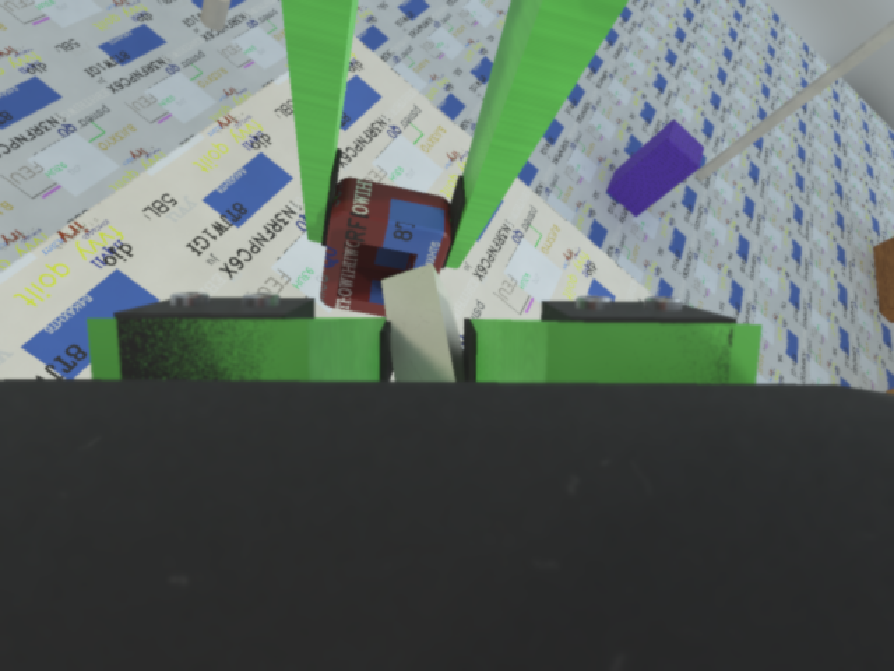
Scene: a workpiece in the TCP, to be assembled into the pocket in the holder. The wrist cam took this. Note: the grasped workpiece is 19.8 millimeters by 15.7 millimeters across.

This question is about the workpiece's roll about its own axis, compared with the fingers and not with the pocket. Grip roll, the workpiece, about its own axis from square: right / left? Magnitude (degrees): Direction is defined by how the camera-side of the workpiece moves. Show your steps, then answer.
Across its tip, its midline runs from (396, 296) to (439, 281)
Square in the fingers, that would run from (394, 291) to (440, 286)
So it's rolled about 20° left
Answer: Left, 20 deg

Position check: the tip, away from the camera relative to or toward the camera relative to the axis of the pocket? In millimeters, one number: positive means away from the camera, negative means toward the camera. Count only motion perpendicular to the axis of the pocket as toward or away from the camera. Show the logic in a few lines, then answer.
Tip at (417, 288), pocket at (375, 276)
Gap along the axis ≈ 17.1 mm
Pushed straight in, it lands at (419, 249)
Its miss has a component of 30.9 px toward the camera
Scale that way ≈ 2.16 px/mm
Offset = 30.9 / 2.16 = 14.3 mm
Answer: -14.3

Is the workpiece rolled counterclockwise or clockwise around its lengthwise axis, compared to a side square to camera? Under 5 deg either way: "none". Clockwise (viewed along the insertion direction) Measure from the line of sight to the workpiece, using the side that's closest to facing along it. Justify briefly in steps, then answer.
Across its tip, its midline runs from (396, 296) to (439, 281)
Square to the camera, that would run from (394, 292) to (440, 284)
So it's rolled about 14° counterclockwise
Answer: Counterclockwise

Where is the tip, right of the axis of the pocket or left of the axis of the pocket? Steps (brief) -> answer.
Tip at (417, 288), pocket at (375, 276)
Gap along the axis ≈ 17.1 mm
Pushed straight in, it lands at (419, 249)
Its miss has a component of 42.0 px right
Scale that way ≈ 3.05 px/mm
Offset = 42.0 / 3.05 = 13.8 mm
Answer: Right

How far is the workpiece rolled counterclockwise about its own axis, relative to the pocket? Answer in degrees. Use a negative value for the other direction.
33

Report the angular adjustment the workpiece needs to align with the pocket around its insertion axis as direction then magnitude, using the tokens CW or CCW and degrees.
CW 33

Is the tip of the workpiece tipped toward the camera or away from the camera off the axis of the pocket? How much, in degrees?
Toward, 2 deg

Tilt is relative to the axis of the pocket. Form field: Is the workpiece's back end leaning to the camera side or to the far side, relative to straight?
The back end leans 2° to the far side.

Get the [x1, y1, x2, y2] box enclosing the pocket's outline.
[336, 240, 417, 307]

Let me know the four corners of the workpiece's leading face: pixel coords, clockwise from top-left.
(384, 279), (429, 263), (448, 298), (406, 311)

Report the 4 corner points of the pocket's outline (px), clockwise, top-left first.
(345, 240), (417, 254), (401, 307), (336, 296)

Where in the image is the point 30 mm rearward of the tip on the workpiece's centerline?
(432, 373)

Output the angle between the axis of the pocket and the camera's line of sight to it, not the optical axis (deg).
47 deg

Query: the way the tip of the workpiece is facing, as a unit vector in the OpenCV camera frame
[-0.16, -0.82, 0.56]

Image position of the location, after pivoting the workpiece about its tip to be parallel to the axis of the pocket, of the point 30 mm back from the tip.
(413, 370)

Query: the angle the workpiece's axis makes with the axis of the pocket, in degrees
11 deg
